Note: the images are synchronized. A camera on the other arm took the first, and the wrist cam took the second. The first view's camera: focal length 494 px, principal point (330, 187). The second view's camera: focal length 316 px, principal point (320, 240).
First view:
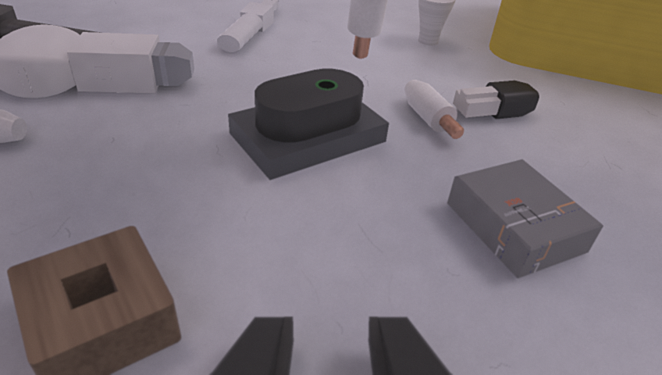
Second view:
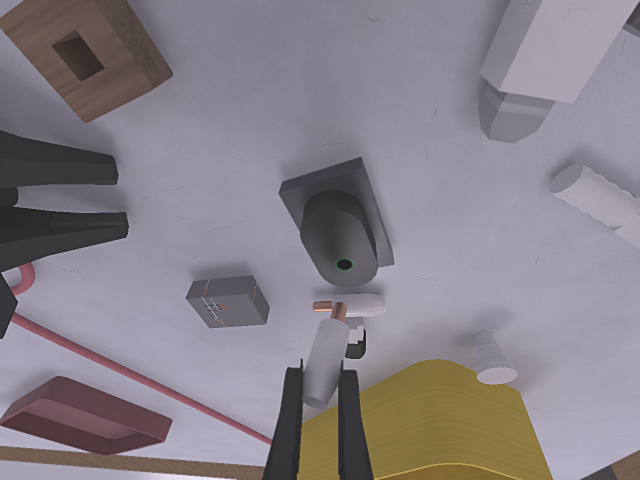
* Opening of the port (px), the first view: (326, 84)
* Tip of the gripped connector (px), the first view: (359, 55)
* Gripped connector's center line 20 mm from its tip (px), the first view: (368, 3)
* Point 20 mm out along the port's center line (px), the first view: (330, 31)
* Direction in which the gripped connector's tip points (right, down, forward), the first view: [-0.09, 0.64, 0.76]
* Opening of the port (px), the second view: (344, 264)
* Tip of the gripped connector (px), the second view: (341, 305)
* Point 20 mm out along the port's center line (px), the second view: (343, 306)
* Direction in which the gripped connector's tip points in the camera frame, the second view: [0.26, -0.63, 0.73]
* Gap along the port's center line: 11.2 mm
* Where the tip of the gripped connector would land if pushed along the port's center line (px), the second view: (341, 283)
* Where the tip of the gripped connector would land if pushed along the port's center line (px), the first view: (356, 84)
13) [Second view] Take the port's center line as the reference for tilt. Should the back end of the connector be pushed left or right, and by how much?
Right, 11°
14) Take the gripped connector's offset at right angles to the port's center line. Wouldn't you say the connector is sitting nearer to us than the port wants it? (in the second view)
No
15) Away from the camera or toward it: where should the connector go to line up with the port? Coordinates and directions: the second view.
Toward it
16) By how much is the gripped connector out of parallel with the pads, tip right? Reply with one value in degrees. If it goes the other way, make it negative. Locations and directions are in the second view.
13
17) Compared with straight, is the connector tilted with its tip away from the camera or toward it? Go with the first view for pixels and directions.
It's tilted with its tip away from the camera.
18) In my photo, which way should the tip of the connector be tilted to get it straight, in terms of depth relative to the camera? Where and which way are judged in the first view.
Toward the camera
